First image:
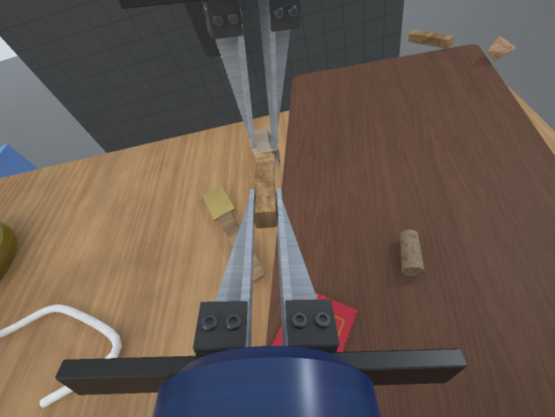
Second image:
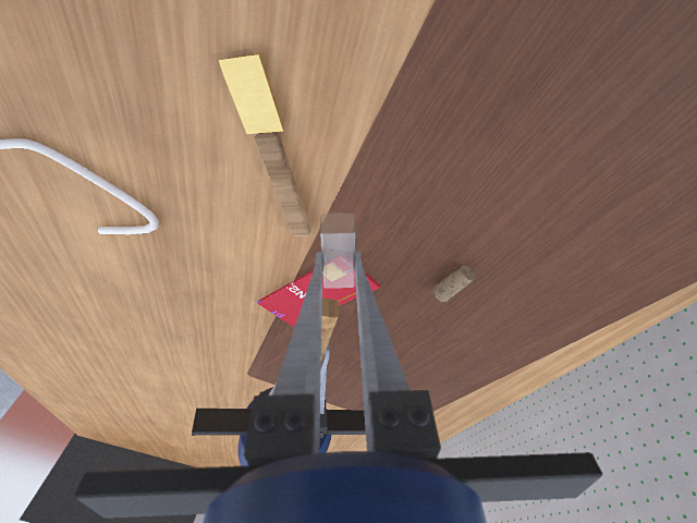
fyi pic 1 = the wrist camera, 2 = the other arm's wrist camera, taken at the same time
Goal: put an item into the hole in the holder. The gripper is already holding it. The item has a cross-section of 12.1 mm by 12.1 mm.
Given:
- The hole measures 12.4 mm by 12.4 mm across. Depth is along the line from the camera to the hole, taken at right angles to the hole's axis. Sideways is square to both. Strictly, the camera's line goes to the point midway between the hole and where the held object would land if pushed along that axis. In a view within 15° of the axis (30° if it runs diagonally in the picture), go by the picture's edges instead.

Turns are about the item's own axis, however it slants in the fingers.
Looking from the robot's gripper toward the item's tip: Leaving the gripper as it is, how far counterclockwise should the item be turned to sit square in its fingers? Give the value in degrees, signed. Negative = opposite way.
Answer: -5

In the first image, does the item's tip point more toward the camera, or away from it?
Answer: away
